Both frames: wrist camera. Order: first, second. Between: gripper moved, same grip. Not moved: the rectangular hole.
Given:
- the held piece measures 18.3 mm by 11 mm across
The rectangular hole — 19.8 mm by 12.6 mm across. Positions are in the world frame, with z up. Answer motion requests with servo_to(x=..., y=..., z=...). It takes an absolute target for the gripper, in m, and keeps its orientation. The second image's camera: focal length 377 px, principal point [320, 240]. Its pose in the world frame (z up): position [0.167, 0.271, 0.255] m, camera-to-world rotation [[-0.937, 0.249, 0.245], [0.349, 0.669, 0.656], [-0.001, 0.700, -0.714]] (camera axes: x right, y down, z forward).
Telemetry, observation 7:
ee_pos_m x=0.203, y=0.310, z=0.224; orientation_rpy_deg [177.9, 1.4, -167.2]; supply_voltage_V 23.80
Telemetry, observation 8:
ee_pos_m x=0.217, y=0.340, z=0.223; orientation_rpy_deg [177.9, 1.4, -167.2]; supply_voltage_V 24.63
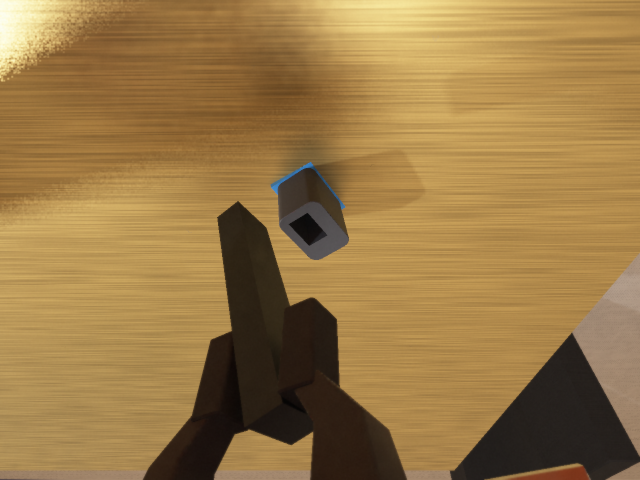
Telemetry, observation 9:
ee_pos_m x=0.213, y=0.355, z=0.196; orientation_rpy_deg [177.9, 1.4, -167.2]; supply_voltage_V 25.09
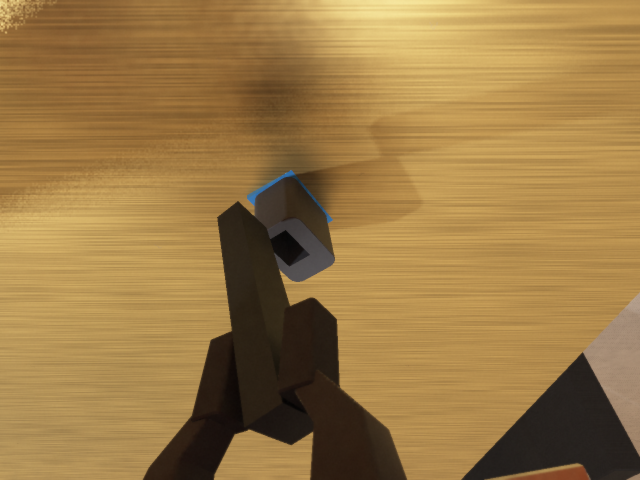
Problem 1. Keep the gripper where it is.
servo_to(x=0.213, y=0.355, z=0.196)
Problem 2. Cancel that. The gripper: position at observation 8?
x=0.217, y=0.340, z=0.223
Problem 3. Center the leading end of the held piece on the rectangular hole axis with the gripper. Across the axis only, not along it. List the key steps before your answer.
Now at x=0.213, y=0.355, z=0.196
Move by x=-0.008, y=0.028, z=0.000
x: 0.213 - 0.008 = 0.205
y: 0.355 + 0.028 = 0.383
z: 0.196 + 0.000 = 0.196
So: servo_to(x=0.205, y=0.383, z=0.196)
